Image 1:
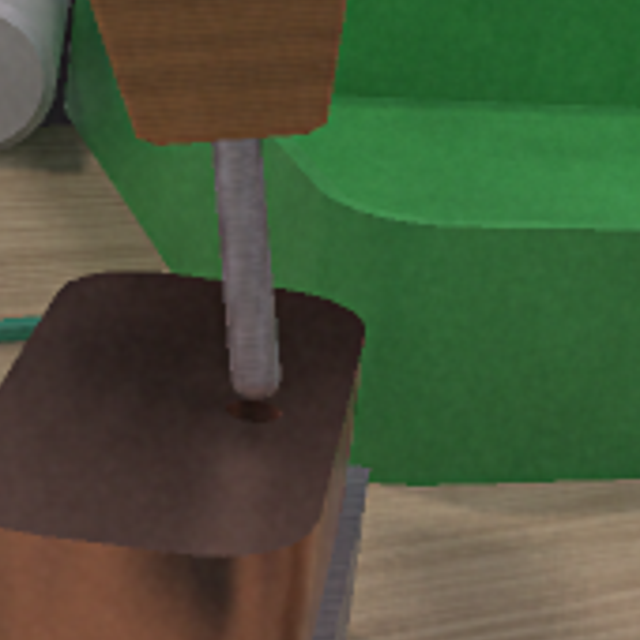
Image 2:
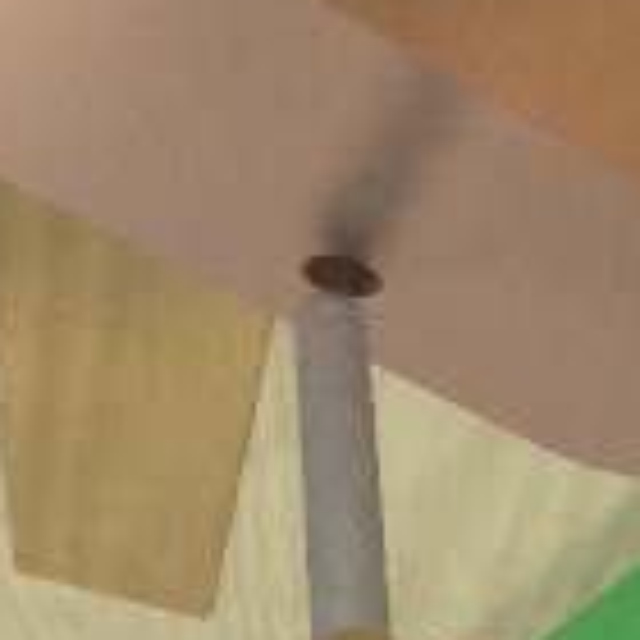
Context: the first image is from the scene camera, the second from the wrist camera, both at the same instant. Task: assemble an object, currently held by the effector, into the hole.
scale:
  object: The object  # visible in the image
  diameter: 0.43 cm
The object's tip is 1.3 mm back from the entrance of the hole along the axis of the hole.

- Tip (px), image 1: [257, 399]
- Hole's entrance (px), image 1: [253, 411]
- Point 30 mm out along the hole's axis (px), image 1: [292, 90]
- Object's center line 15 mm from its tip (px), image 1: [244, 233]
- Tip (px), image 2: [327, 294]
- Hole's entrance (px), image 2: [341, 276]
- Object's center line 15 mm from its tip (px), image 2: [344, 529]
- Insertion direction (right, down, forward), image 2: [0.26, -0.85, 0.46]
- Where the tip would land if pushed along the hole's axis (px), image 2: [332, 274]
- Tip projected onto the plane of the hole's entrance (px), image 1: [256, 413]
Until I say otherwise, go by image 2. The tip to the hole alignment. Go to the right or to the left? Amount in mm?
0.5 mm right
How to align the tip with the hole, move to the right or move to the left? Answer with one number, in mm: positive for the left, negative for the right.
-0.5
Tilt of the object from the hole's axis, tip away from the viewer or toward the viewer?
Away
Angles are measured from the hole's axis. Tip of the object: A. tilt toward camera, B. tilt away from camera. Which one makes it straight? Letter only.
A
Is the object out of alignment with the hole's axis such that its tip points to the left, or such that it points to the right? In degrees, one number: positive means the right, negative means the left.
-15
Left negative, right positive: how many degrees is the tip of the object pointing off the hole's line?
-15°
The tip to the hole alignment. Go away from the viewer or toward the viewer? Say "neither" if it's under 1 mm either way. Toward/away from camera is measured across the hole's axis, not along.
neither
